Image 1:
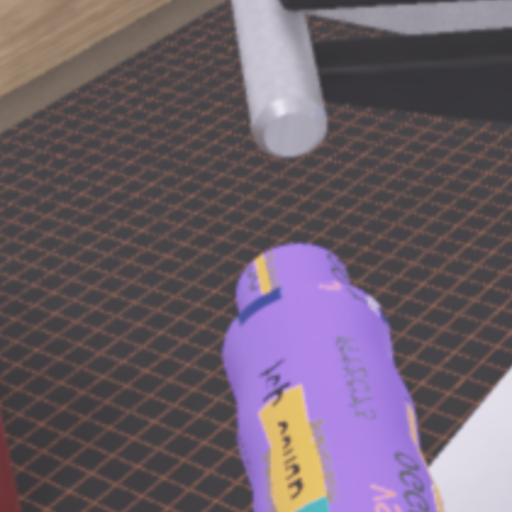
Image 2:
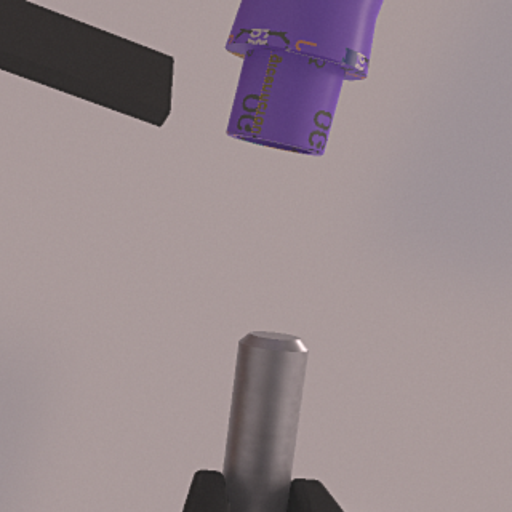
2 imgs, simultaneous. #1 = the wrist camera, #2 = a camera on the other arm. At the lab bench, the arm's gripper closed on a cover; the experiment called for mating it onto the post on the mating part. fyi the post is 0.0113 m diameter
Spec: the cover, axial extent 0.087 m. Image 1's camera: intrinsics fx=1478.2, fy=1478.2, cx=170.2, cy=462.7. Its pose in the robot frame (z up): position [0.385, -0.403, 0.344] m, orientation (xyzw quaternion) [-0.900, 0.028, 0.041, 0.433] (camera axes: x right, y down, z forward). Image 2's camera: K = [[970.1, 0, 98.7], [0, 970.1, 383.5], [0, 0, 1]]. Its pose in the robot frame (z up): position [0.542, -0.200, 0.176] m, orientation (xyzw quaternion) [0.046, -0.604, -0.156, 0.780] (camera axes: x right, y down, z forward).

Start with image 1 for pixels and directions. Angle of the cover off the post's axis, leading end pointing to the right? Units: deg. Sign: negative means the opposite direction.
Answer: -3
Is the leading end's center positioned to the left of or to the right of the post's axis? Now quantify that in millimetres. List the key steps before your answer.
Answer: Leading end at [292, 289], post at [291, 134]
Gap along the axis ≈ 29.8 mm
Pushed straight on, it lands at [269, 151]
Its miss has a component of 25.0 px to the left
Scale that way ≈ 6.63 px/mm
Offset = 25.0 / 6.63 = 3.8 mm
Answer: left, 3.8 mm
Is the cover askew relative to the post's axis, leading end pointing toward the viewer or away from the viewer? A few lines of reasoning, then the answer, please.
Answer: If it were straight, the cover would be seen about 45° from end-on
It's seen about 38° from end-on
Its tail end leans 45 - 38 = 7° toward the viewer, so its leading end points away from the viewer
Answer: away
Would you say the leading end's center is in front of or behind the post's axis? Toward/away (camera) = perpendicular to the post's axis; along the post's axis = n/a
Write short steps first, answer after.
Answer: Image 1: leading end at [292, 289], post at [291, 134]
Image 2: leading end at [274, 145], post at [274, 335]
Let g be the gap along the axis, d the offset away from image 1's camera, and s the offset to the right in image 1
s ≈ -3.8 mm
In image 1 it looks 20.8 mm out along the axis: 0.64 g + 0.77 d + 0.01 s = 20.8
In image 2 it looks 29.8 mm out along the axis: 0.99 g - 0.07 d - 0.12 s = 29.8
Solving: g = 29.8 mm, d = 2.3 mm
Answer: behind
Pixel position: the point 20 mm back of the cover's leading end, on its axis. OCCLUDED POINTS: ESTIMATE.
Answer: [314, 382]
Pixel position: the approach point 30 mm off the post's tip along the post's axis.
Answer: [317, 273]
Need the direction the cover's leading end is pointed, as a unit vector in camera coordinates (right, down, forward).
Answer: [-0.09, -0.69, 0.72]
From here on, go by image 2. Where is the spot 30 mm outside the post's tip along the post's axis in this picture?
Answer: [299, 145]
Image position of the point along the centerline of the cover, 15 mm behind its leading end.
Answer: [298, 48]
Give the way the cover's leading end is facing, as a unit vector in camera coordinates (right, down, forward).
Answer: [-0.22, 0.95, 0.20]
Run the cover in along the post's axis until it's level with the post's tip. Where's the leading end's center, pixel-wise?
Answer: [250, 331]
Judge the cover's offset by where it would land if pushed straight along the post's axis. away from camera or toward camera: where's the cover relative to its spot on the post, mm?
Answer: away from camera, 2.1 mm
